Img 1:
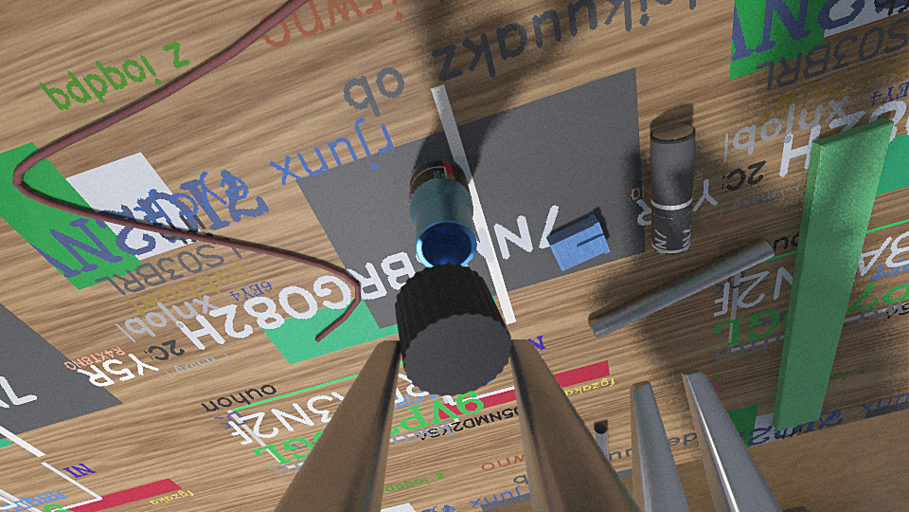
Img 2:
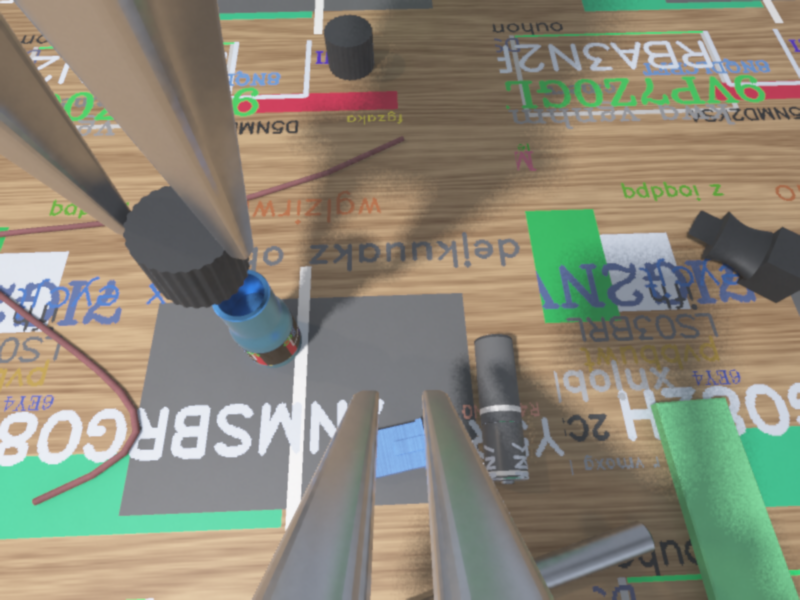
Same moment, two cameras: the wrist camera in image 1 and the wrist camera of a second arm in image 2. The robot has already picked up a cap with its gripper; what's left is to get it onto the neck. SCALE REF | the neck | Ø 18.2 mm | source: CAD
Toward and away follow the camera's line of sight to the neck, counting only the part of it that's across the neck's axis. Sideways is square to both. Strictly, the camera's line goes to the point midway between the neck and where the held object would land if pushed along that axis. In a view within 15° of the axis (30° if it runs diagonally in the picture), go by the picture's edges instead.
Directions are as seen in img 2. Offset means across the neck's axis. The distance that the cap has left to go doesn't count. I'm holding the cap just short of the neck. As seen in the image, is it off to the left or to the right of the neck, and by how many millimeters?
To the left, 3.7 mm
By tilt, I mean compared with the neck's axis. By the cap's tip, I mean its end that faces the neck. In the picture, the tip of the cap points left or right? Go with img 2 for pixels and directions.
left
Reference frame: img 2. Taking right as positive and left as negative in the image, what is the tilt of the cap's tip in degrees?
-6°
